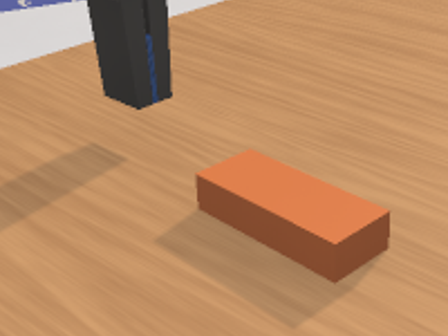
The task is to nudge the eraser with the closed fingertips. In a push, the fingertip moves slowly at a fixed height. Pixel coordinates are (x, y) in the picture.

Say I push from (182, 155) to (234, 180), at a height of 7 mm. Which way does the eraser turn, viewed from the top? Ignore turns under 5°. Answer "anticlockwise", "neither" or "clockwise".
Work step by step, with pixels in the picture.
In the picture, it goes mostly right.
The center of mass is at (288, 209).
The push's line passes through the center of mass.
Pushing right, through the center of mass, slides it with almost no turn.
Answer: neither
